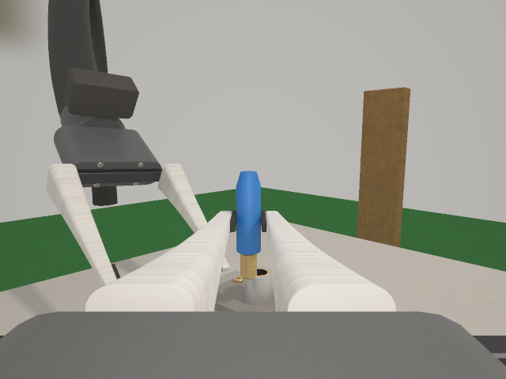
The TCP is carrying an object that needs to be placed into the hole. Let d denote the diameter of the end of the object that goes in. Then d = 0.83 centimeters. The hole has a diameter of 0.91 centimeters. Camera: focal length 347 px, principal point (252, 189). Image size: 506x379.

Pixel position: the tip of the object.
(248, 277)
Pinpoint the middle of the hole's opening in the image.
(258, 272)
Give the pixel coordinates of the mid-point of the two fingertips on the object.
(248, 215)
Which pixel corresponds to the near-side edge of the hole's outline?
(259, 275)
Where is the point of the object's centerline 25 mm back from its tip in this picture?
(248, 229)
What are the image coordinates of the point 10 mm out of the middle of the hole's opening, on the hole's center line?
(259, 254)
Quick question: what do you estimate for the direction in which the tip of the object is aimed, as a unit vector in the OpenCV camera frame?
[0.00, 0.99, 0.15]
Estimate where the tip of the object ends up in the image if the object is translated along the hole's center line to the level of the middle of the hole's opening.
(248, 279)
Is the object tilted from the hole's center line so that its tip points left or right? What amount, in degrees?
0 degrees
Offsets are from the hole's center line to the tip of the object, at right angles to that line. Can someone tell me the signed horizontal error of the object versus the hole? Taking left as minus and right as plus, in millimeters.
-5 mm
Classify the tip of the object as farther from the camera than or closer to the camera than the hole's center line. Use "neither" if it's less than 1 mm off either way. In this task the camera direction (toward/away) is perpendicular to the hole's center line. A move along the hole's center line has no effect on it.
Closer
